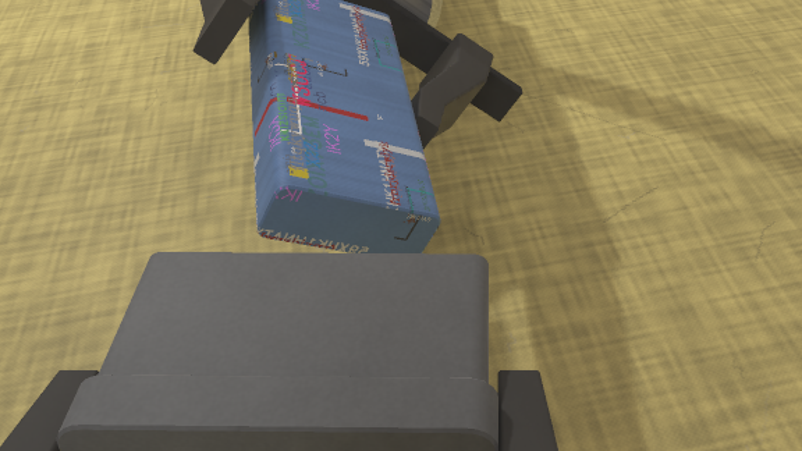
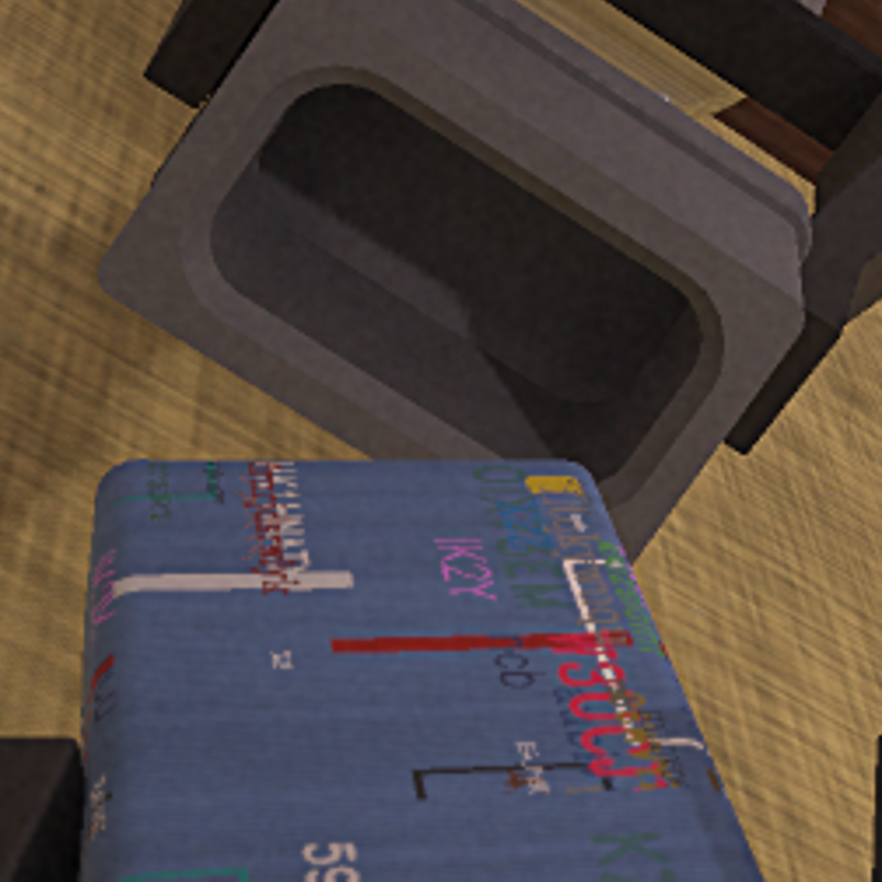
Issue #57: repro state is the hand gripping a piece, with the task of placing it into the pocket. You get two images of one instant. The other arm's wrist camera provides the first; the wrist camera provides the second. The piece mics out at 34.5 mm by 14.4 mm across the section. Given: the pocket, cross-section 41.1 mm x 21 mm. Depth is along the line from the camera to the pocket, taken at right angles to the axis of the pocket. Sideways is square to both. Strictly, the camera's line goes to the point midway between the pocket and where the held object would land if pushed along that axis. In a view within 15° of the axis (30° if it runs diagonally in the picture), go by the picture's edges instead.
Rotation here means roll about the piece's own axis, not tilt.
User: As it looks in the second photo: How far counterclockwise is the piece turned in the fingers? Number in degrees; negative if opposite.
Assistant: -9.6
